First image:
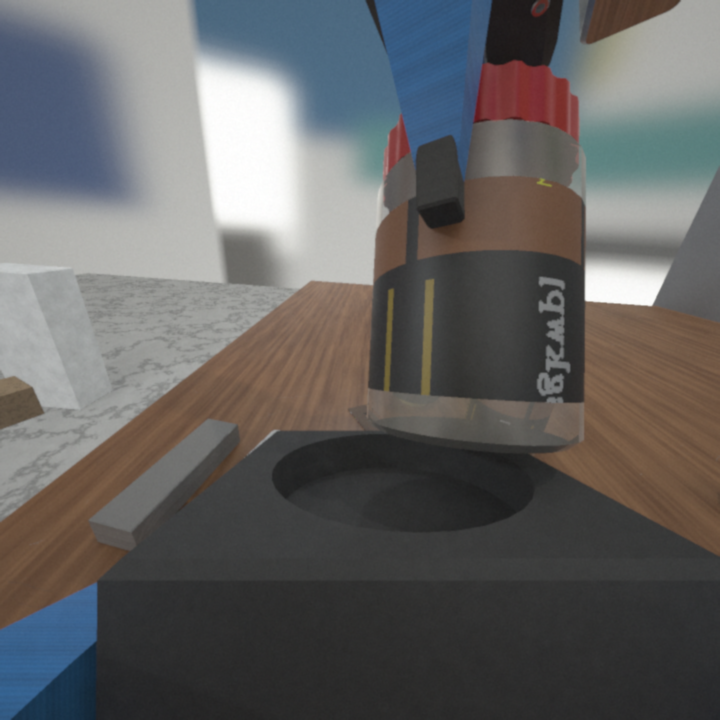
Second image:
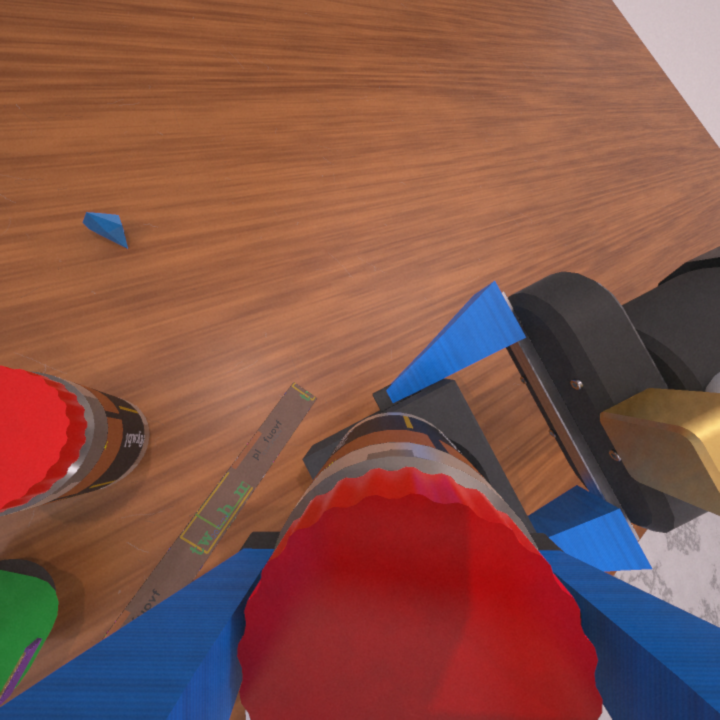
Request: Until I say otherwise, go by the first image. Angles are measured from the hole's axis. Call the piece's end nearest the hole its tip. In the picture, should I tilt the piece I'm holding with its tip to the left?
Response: No

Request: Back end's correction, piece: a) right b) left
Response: b

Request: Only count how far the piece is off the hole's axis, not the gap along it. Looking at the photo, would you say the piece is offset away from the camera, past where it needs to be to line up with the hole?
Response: Yes

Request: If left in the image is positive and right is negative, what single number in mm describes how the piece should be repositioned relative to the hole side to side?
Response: +17 mm

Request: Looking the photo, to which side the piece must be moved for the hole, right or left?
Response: Left

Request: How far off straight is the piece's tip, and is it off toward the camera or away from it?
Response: 3°, toward the camera

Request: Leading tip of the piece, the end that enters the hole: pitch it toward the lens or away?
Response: Away
